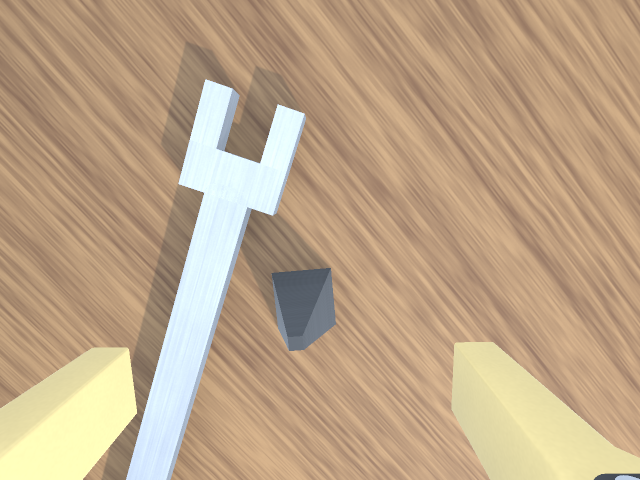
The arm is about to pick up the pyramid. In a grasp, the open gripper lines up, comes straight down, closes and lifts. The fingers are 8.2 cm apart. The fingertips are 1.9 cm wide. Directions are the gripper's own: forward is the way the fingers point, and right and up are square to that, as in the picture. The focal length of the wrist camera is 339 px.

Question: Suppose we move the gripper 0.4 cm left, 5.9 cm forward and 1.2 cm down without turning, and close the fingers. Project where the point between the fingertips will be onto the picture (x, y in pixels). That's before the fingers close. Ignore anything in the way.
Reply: (296, 327)

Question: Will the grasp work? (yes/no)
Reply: yes

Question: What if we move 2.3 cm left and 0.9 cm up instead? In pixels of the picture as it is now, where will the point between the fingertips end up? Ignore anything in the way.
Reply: (197, 346)

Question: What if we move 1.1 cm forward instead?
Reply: (295, 357)
